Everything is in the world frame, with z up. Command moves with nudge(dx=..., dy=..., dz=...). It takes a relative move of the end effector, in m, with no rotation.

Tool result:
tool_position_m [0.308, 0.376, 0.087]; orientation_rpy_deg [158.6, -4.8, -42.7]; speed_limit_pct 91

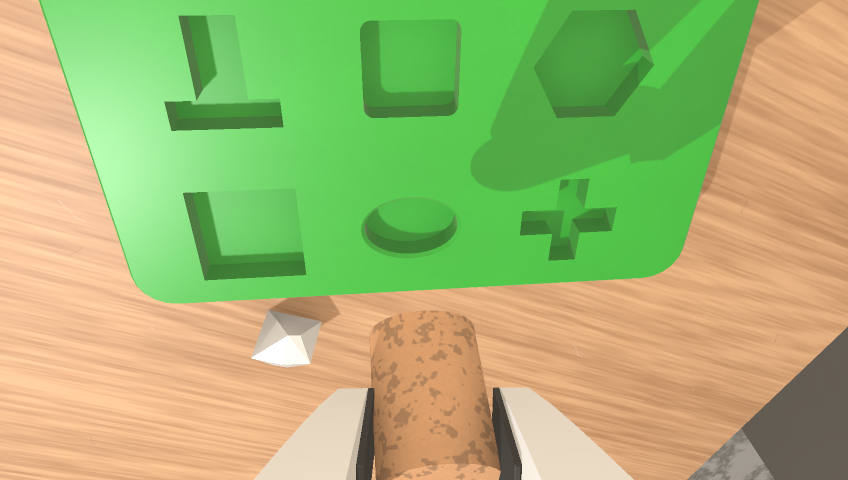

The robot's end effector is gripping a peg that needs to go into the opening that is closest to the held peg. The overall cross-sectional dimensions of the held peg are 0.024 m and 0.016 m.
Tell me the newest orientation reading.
[158.6, -4.8, -42.7]

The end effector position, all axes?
[0.308, 0.376, 0.087]

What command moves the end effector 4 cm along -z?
nudge(dx=0.000, dy=0.000, dz=-0.040)
